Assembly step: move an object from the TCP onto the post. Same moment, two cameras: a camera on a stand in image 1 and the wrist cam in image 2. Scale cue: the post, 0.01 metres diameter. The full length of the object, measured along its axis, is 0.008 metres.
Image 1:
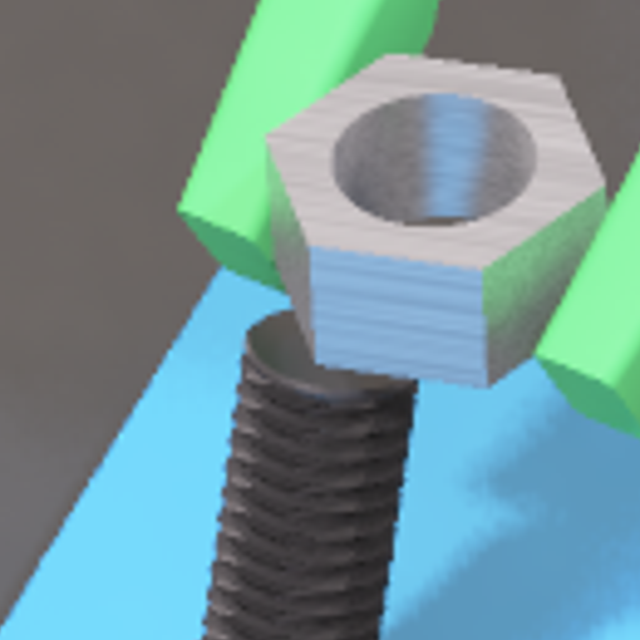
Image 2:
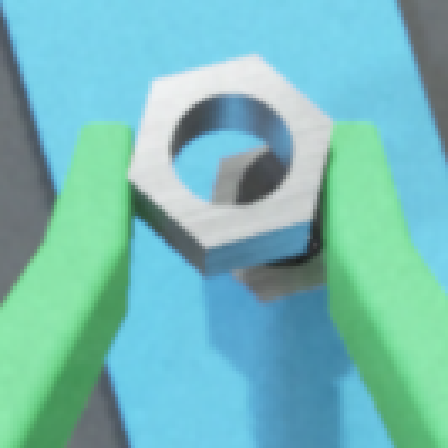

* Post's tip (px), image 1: (333, 348)
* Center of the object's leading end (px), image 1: (440, 283)
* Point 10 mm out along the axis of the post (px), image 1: (357, 183)
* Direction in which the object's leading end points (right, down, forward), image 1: [0.04, 0.77, 0.64]
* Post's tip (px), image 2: (290, 194)
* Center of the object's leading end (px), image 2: (228, 186)
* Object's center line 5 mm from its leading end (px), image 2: (230, 165)
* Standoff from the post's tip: 6 mm
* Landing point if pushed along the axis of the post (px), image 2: (228, 193)
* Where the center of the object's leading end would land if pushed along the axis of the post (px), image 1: (424, 386)

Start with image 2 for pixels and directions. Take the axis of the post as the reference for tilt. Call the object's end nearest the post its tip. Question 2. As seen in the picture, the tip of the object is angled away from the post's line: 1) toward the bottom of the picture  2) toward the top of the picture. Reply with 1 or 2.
1

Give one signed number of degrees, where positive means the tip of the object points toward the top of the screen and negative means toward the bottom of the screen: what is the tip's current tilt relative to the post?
-16

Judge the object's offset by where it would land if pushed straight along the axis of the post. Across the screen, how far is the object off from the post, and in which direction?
6 mm to the left
